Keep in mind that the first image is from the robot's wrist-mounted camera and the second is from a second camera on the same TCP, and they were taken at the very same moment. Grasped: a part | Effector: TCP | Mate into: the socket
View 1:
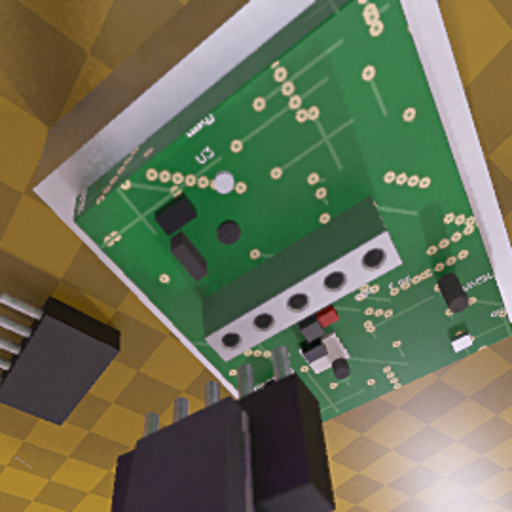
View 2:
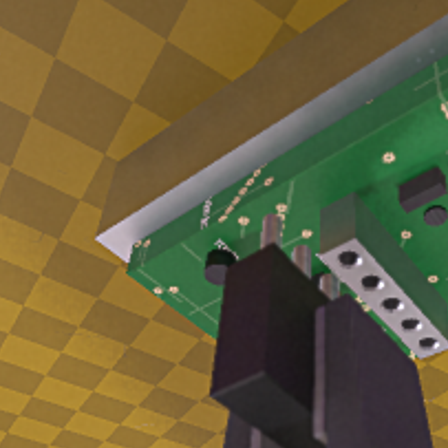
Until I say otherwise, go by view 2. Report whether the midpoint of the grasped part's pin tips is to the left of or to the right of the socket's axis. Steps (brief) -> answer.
Leading end at (329, 280), socket at (391, 305)
Gap along the axis ≈ 9.4 mm
Pushed straight in, it lands at (329, 242)
Its miss has a component of 60.1 px to the left
Scale that way ≈ 5.13 px/mm
Offset = 60.1 / 5.13 = 11.7 mm
So: left
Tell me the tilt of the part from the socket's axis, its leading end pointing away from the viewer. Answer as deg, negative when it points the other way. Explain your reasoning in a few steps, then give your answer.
If it were straight, the part would be seen about 47° from end-on
It's seen about 44° from end-on
Its rear end leans 47 - 44 = 3° toward the viewer, so its leading end points away from the viewer
So: 3
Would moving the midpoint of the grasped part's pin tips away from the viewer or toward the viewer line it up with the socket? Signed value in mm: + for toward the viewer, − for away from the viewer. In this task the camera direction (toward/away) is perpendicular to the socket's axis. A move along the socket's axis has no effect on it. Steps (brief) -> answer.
View 2: leading end at (329, 280), socket at (391, 305)
View 1: leading end at (212, 386), socket at (298, 302)
Let g be the gap along the axis, d the offset away from view 2's camera, and s the offset to the right in view 2
s ≈ -11.7 mm
In view 2 it looks -5.1 mm out along the axis: 0.76 g + 0.65 d + 0.04 s = -5.1
In view 1 it looks -20.8 mm across the axis (right is positive): 0.97 d + 0.25 s = -20.8
Solving: g = 9.7 mm, d = -18.4 mm
So: -18.4
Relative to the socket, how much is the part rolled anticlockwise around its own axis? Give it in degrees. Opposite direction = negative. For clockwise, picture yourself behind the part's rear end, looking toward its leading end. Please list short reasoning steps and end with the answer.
Across its leading end, its midline runs from (322, 284) to (336, 276)
Matched to the socket, that would run from (322, 284) to (336, 276)
So it's rolled about 0°
So: 0
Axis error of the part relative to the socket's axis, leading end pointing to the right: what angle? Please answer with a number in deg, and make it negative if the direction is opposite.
-1
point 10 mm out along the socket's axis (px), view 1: (306, 335)
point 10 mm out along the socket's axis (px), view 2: (393, 344)
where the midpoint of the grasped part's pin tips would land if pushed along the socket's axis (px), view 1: (209, 355)
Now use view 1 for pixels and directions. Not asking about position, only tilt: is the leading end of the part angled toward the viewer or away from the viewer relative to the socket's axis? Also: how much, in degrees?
away, 1°
